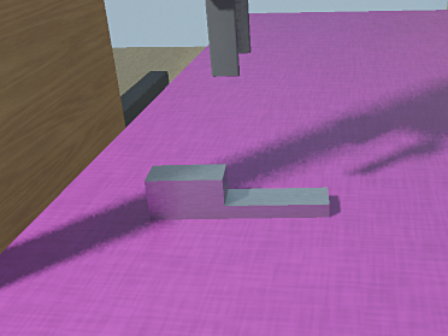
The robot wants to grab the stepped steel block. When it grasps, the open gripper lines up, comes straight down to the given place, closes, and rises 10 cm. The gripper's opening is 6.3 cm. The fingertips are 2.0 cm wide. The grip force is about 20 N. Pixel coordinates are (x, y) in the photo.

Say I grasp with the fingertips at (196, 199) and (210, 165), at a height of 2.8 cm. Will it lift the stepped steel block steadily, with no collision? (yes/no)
yes
